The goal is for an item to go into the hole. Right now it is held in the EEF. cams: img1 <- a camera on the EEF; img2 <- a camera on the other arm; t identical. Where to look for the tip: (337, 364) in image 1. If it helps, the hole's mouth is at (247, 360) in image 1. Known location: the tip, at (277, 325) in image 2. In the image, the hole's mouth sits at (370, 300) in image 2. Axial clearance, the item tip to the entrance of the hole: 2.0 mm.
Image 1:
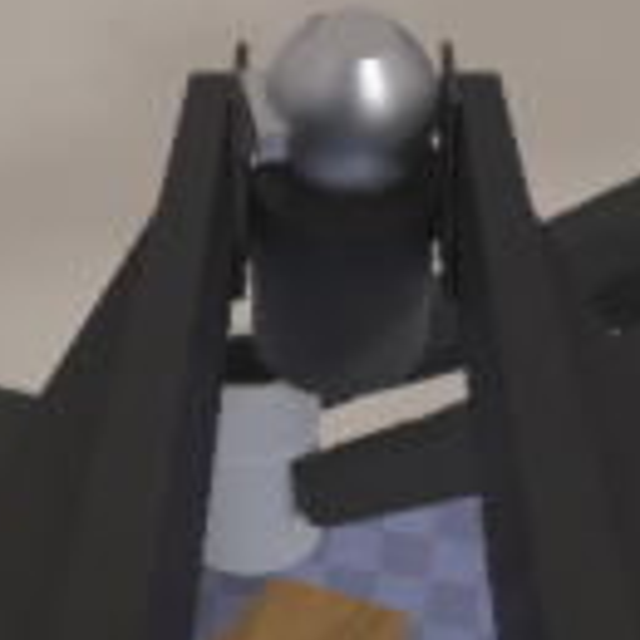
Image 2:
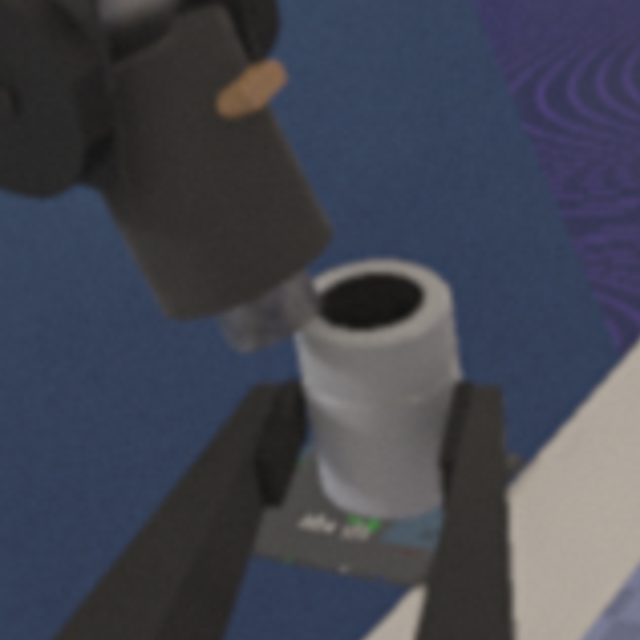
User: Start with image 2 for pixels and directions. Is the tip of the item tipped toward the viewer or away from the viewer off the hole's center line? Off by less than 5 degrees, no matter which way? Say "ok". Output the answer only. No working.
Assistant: Toward

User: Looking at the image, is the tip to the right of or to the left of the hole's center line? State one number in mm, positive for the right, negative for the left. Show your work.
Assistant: Tip at (277, 325), hole at (370, 300)
Gap along the axis ≈ 2.0 mm
Pushed straight in, it lands at (280, 340)
Its miss has a component of 95.5 px to the left
Scale that way ≈ 9.76 px/mm
Offset = 95.5 / 9.76 = 9.8 mm
Final answer: -9.8

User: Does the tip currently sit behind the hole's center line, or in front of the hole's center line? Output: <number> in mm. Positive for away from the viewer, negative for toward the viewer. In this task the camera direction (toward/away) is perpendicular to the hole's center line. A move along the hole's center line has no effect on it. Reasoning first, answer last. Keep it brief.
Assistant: Image 2: tip at (277, 325), hole at (370, 300)
Image 1: tip at (337, 364), hole at (247, 360)
Let g be the gap along the axis, d the offset away from image 2's camera, and s the offset to the right in image 2
s ≈ -9.8 mm
In image 2 it looks -1.3 mm out along the axis: 0.84 g + 0.54 d + 0.02 s = -1.3
In image 1 it looks -0.8 mm out along the axis: 0.86 g - 0.3 d + 0.41 s = -0.8
Solving: g = 2.0 mm, d = -5.1 mm
Final answer: -5.1

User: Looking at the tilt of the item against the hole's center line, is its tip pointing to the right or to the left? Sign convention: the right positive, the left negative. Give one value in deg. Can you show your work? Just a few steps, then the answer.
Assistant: Tip at (277, 325)
30 mm back along its center line: (140, 61)
If it were straight, that would be at (232, 54)
The difference has a component of 96.0 px to the left
At about 10.52 px/mm, that's 96.0 / 10.52 = 9.1 mm
Its back end leans asin(9.1 / 30) = 18° that way, so its tip points to the right
Final answer: 18
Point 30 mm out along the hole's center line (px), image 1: (241, 116)
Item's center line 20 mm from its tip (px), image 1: (343, 244)
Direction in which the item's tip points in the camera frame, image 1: [-0.04, 0.72, 0.69]
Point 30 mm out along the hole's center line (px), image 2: (334, 38)
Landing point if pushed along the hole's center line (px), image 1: (337, 380)

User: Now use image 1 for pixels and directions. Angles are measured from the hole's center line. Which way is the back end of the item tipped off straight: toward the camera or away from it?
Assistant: The back end is tipped toward the camera.

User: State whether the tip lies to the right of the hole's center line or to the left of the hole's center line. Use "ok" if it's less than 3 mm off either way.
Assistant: Right

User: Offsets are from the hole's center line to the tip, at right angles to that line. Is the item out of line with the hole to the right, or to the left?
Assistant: right
